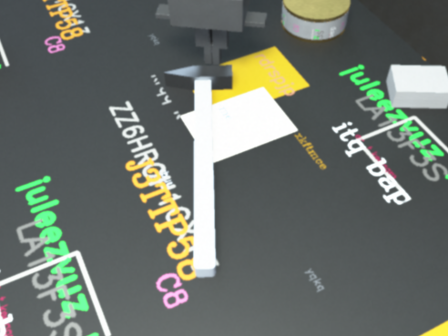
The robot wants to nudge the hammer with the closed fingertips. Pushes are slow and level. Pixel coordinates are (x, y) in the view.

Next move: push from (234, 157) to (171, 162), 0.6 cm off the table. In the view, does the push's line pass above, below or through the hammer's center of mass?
Below it

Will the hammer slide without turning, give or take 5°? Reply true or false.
false
